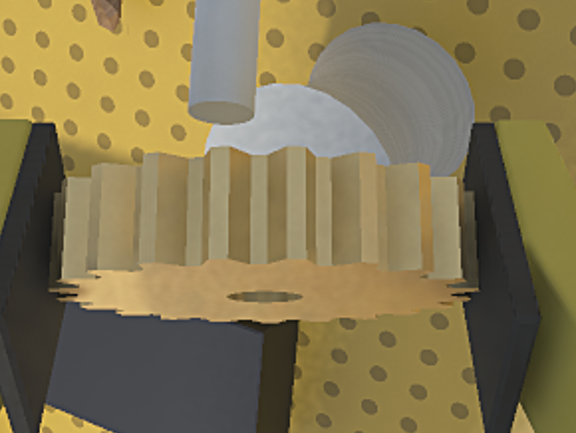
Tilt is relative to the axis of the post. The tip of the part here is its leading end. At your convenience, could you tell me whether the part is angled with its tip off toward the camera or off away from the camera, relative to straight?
Toward
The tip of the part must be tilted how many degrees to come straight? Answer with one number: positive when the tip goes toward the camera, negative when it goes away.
-2°
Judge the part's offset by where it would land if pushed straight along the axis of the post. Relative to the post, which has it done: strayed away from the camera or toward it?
toward
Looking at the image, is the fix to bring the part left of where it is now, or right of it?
The fix is to bring it left.
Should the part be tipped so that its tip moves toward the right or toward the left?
Its tip should move toward the right.
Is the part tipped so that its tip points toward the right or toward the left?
Its tip points toward the left.
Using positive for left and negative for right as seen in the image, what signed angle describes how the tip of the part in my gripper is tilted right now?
2°
